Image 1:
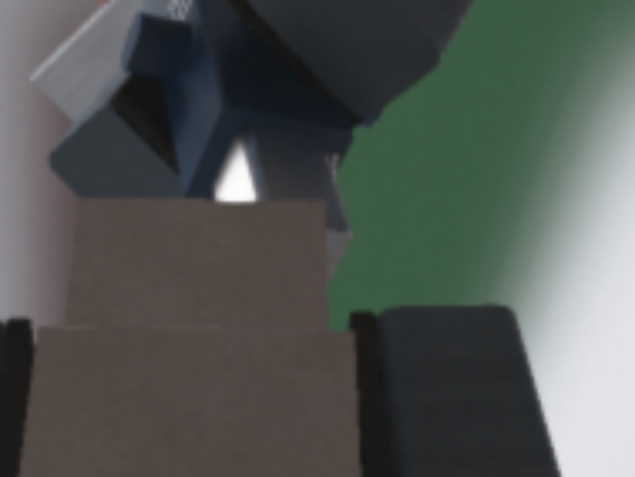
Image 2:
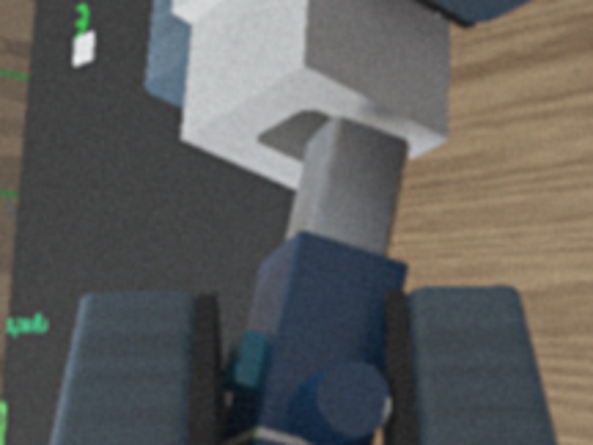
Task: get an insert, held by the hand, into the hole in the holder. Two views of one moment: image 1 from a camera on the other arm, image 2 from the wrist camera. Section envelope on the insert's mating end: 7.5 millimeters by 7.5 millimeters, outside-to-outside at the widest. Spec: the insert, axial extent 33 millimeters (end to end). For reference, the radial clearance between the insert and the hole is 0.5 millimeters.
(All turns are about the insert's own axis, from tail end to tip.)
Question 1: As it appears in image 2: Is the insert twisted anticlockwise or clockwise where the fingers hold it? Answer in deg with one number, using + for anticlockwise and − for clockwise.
-20
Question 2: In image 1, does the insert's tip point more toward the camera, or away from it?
Toward
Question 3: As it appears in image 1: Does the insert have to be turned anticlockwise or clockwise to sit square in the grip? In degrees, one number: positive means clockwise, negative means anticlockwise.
20
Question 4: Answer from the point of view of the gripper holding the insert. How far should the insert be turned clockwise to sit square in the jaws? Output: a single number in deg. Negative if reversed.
-20
